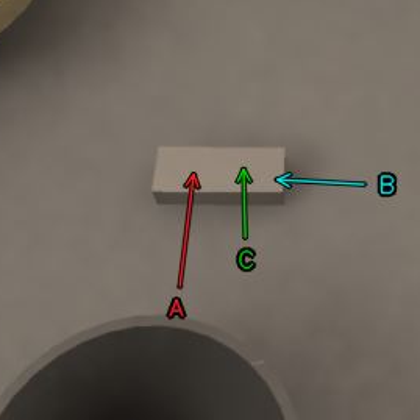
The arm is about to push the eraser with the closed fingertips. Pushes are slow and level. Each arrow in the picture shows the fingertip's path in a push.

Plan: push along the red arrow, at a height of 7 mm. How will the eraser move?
It slides, and turns clockwise by about 30° (seen from above).

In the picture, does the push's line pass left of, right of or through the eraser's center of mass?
Left of it

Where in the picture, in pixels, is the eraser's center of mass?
[221, 176]

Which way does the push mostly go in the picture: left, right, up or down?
up
